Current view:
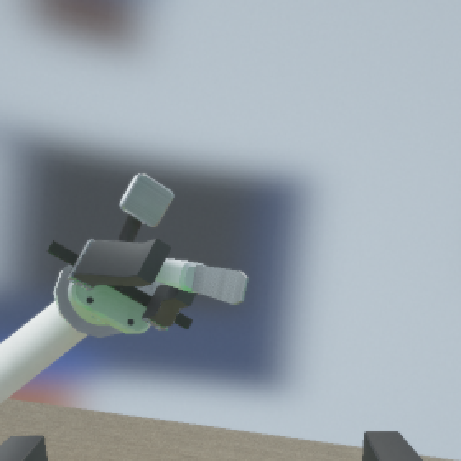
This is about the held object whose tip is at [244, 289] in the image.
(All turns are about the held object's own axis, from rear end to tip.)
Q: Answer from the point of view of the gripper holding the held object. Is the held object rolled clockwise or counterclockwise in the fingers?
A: Clockwise
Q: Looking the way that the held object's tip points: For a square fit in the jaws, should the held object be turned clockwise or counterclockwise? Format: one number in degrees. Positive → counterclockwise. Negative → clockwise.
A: 19
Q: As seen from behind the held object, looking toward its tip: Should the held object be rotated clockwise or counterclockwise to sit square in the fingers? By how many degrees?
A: 19° counterclockwise
